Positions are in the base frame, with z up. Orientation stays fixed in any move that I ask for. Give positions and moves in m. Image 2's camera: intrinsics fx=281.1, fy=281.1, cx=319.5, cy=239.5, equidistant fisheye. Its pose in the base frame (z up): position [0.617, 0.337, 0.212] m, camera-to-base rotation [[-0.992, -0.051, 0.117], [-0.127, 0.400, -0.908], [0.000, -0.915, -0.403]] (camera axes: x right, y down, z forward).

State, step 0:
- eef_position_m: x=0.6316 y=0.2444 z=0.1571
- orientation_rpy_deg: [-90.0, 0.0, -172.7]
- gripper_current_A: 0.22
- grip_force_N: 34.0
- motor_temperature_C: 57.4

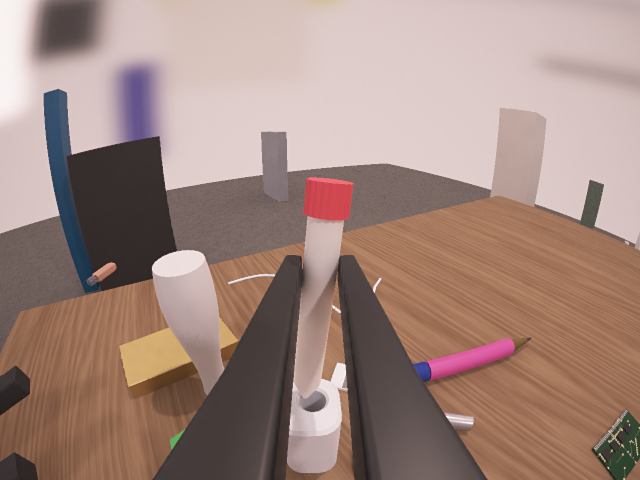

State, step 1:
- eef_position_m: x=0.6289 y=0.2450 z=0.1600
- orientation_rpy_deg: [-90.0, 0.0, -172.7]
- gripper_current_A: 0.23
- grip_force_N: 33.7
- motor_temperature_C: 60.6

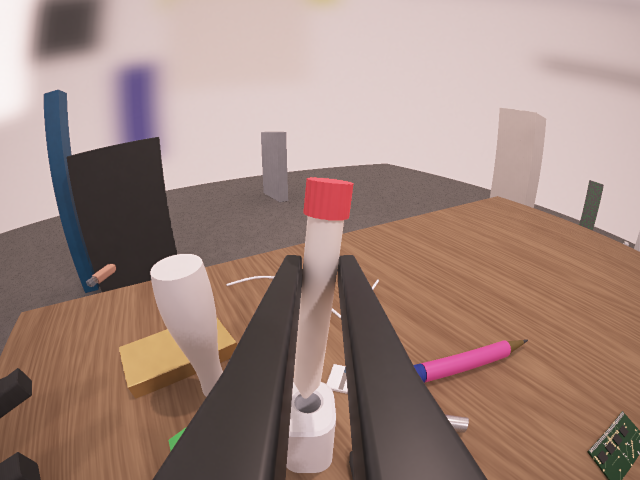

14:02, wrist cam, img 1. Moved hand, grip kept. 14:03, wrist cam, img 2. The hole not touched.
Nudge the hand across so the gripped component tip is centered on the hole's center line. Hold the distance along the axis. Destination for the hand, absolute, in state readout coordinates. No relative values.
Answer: x=0.6279 y=0.2448 z=0.1600
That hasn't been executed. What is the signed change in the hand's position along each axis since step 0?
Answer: x=-0.0027 y=0.0006 z=0.0029
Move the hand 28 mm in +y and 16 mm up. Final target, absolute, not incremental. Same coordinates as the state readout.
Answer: x=0.6289 y=0.2730 z=0.1760
